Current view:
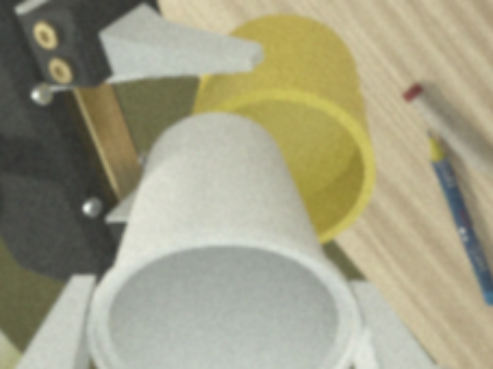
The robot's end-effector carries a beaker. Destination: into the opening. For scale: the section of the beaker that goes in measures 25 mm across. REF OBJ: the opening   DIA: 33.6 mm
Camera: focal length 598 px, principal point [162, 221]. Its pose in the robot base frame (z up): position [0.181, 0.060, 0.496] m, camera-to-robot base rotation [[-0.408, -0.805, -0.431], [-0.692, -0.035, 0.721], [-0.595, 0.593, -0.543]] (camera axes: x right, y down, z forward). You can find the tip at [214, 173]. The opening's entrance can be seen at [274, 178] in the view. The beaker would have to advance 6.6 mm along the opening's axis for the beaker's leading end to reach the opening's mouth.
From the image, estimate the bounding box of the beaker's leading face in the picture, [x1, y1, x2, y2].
[147, 113, 283, 226]
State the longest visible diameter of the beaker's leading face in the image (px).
136 px
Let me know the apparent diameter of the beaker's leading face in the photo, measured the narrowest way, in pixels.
113 px
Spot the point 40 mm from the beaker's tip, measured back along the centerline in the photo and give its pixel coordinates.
[222, 341]
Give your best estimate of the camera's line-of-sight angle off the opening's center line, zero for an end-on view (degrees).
33 deg
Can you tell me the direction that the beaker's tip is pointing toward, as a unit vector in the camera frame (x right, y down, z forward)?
[0.04, -0.61, 0.79]
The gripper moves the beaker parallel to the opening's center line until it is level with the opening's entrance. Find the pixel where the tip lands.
[218, 155]
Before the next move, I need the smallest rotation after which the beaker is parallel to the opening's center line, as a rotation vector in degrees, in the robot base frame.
[-7, 3, 1]
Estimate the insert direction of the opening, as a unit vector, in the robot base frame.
[0.08, 0.46, -0.88]
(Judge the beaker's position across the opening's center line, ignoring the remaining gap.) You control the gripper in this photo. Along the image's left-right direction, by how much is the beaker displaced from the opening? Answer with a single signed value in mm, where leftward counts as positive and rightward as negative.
+11.2 mm
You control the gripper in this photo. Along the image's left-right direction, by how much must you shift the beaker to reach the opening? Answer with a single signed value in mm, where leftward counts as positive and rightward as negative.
-11.2 mm
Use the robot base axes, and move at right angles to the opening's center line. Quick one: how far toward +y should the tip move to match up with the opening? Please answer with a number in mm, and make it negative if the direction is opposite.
-7.0
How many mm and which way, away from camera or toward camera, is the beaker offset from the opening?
4.0 mm toward the camera.
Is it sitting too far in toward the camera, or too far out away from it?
Too far in toward the camera
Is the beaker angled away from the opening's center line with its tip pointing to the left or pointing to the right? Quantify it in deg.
Left, 7 deg
